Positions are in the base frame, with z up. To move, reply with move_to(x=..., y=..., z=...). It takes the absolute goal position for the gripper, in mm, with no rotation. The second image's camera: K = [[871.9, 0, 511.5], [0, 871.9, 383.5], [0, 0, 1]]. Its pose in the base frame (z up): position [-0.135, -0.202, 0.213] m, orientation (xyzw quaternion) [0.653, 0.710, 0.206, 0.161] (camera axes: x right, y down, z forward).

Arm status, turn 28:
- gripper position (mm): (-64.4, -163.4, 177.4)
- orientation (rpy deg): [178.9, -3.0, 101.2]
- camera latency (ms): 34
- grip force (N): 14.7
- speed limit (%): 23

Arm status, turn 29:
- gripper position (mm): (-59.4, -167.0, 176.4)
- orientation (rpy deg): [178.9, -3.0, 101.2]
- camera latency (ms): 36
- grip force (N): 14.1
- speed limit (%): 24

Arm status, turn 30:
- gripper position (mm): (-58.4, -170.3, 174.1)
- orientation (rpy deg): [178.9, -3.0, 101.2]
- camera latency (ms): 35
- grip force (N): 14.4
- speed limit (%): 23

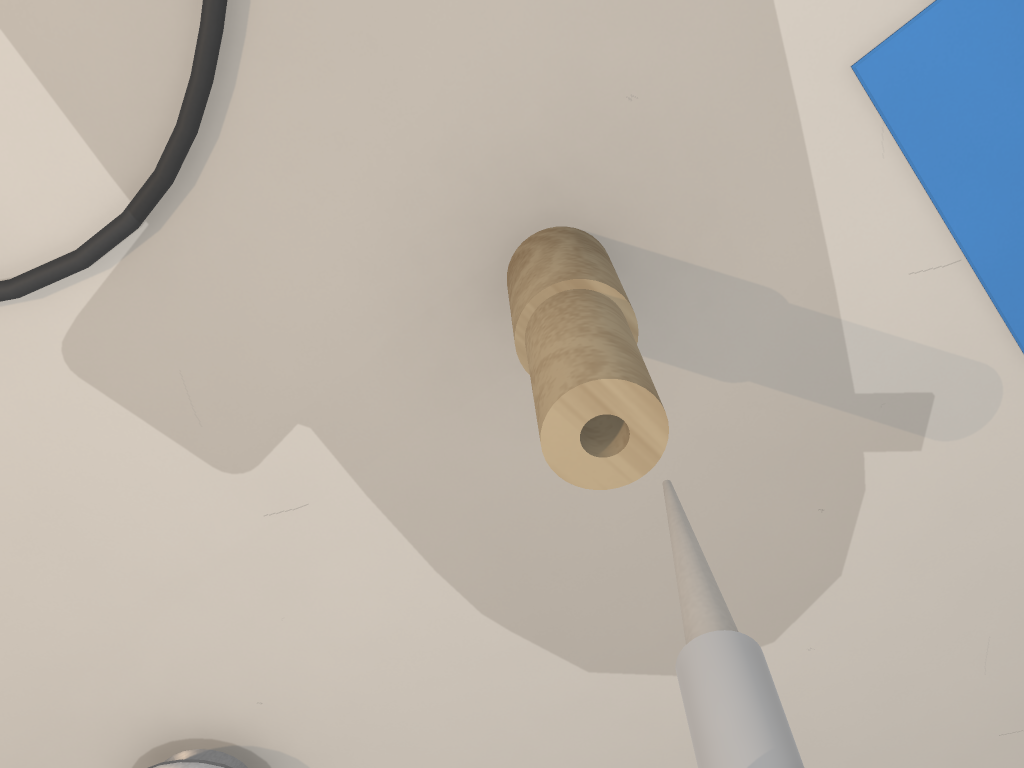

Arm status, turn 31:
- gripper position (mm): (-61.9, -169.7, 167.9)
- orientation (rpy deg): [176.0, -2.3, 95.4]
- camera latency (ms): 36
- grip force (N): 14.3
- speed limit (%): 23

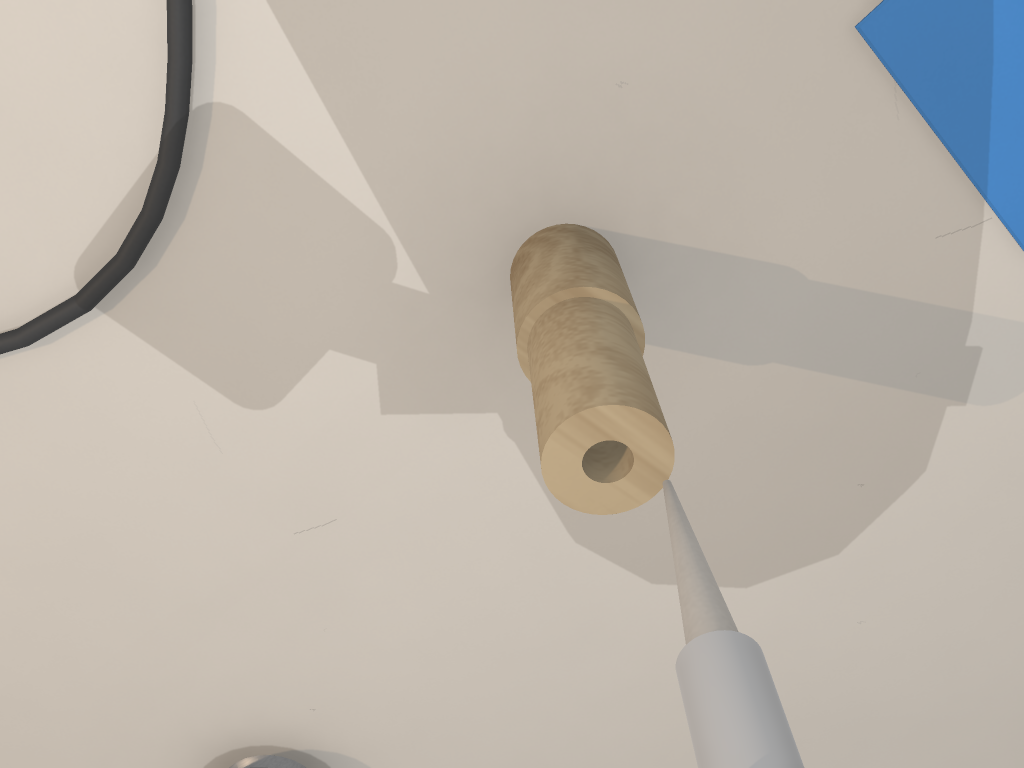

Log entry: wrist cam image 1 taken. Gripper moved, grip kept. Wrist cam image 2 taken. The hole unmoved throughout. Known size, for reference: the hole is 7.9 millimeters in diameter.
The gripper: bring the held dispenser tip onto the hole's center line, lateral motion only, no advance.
move_to(x=-64.4, y=-179.1, z=167.9)
